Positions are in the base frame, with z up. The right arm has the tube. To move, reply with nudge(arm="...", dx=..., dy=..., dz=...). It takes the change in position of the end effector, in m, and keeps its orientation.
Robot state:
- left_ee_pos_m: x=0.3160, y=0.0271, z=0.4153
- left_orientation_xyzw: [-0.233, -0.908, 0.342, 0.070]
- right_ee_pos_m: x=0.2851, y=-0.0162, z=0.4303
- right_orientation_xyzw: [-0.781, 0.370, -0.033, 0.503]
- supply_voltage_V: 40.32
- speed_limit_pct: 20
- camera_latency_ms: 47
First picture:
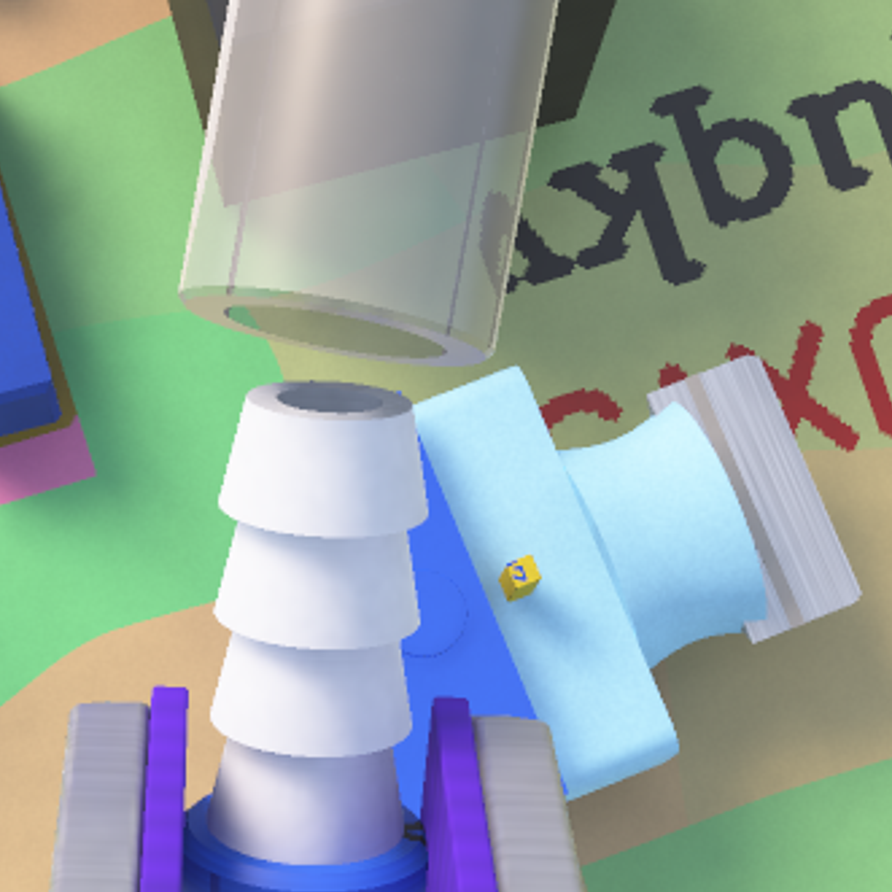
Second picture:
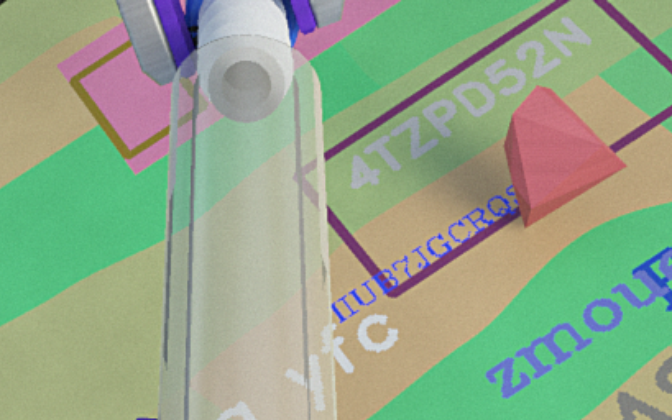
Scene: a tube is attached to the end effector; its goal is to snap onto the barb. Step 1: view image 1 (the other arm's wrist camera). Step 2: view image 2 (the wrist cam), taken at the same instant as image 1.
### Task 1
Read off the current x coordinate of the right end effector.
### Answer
0.2851 m
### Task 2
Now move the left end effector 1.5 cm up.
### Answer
nudge(arm="left", dx=0.0000, dy=0.0000, dz=0.0150)
